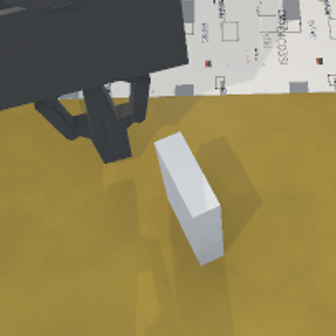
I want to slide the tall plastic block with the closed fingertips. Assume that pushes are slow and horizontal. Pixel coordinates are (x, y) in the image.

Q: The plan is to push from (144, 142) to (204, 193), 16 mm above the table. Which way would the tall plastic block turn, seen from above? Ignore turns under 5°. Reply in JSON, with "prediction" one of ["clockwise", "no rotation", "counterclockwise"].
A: {"prediction": "clockwise"}
